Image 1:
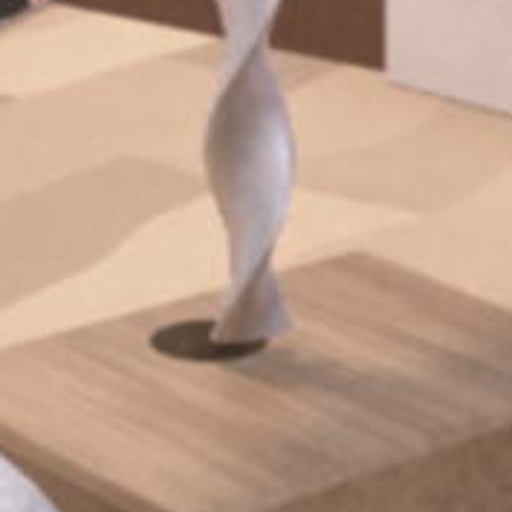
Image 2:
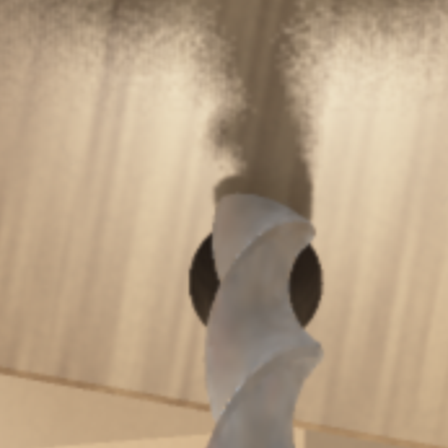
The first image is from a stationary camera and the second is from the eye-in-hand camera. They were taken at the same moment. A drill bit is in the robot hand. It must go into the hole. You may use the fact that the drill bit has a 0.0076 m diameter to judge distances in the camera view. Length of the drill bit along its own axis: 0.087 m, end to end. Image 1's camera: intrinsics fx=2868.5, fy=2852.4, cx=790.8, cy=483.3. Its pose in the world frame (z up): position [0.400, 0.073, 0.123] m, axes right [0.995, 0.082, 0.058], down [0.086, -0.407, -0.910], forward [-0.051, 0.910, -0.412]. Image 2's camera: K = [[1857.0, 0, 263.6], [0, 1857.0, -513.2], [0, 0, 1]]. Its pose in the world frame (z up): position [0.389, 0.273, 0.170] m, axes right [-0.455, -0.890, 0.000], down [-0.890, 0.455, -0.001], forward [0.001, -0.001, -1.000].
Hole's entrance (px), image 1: (209, 340)
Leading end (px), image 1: (252, 332)
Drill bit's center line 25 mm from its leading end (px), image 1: (246, 50)
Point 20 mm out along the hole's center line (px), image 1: (203, 120)
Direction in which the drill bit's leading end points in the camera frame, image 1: [-0.06, 0.91, 0.41]
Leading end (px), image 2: (264, 221)
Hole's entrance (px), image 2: (255, 282)
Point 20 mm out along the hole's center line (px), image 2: (254, 413)
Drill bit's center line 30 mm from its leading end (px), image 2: (264, 423)
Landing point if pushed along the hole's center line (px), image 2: (264, 209)
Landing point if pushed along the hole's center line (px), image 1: (252, 357)
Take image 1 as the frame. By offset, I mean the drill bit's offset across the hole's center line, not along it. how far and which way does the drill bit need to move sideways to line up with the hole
3.7 mm left
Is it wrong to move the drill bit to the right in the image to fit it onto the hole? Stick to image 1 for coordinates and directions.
Yes
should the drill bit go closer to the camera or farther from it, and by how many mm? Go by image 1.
farther from the camera, 4.2 mm
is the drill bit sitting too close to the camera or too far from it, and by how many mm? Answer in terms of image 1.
too close to the camera, 4.2 mm
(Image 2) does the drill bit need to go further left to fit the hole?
yes
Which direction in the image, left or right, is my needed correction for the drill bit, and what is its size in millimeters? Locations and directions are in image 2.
Left, 0.6 mm
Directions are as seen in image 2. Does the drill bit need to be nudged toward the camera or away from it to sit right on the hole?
Away from it
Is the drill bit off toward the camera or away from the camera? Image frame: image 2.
toward the camera
